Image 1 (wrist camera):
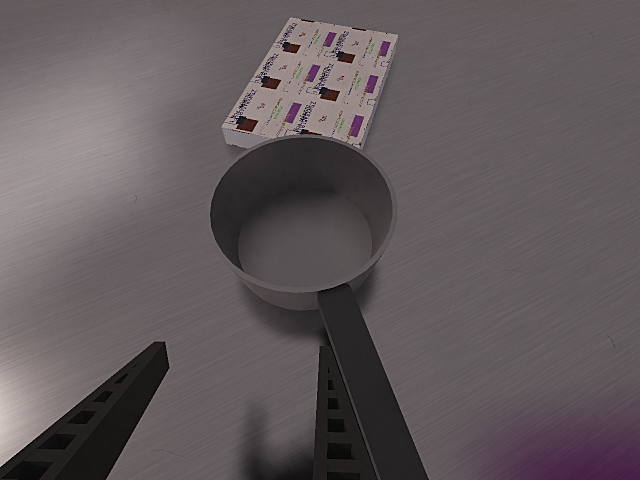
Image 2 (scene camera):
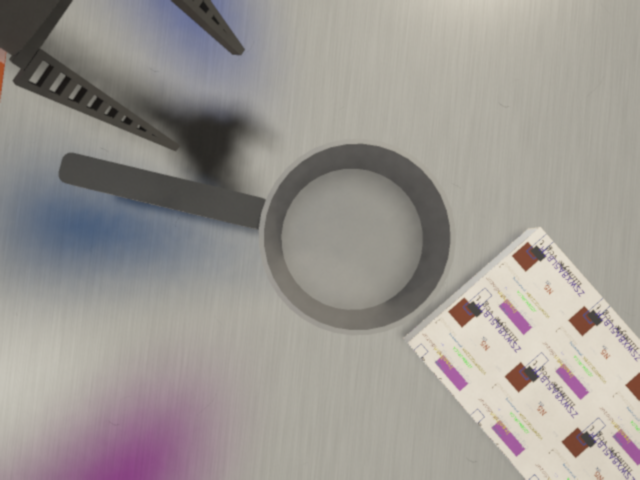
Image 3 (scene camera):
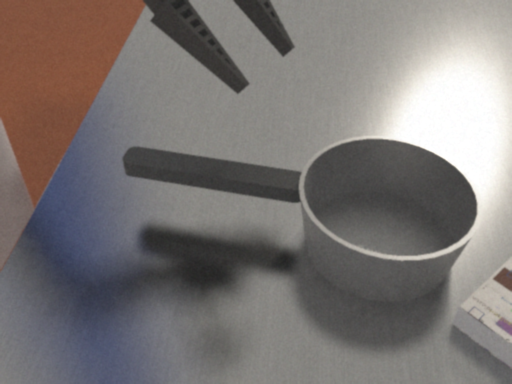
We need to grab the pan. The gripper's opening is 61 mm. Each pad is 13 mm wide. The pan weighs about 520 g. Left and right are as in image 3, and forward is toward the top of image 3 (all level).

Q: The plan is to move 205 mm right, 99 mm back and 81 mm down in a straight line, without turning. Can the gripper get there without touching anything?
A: No.
